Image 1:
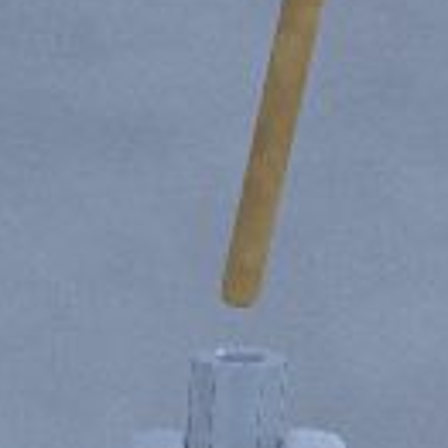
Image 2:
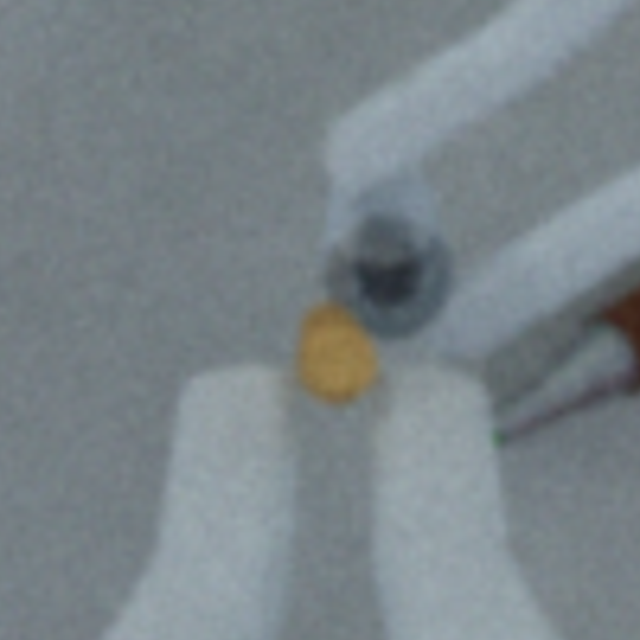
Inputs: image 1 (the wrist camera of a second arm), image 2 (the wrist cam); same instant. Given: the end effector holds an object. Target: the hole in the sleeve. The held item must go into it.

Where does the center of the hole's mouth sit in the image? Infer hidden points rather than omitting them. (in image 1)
(238,356)
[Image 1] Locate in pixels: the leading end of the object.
(237,303)
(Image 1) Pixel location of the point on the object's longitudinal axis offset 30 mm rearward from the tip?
(295,34)
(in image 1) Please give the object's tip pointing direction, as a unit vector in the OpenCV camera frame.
[-0.21, 0.96, 0.18]
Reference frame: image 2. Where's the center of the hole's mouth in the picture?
(388,277)
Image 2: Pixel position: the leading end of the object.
(328,330)
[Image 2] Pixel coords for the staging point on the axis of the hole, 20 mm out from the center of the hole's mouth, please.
(394,332)
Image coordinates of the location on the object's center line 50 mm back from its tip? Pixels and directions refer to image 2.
(336,362)
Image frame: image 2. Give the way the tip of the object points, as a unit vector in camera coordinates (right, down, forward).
[-0.04, 0.13, 0.99]
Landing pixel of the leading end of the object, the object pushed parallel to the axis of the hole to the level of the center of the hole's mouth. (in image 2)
(328,318)
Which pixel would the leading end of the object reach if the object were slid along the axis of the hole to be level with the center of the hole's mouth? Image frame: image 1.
(234,344)
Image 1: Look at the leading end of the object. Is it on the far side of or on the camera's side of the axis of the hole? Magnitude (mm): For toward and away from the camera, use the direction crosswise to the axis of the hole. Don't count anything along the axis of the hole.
far side, 6 mm
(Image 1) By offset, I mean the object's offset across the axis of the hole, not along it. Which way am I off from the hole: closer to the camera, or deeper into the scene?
Deeper into the scene.
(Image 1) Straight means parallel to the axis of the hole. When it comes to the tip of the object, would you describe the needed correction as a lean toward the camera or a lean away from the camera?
Toward
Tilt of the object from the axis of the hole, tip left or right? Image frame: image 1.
left
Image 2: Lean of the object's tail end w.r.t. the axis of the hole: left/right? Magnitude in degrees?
right, 1°
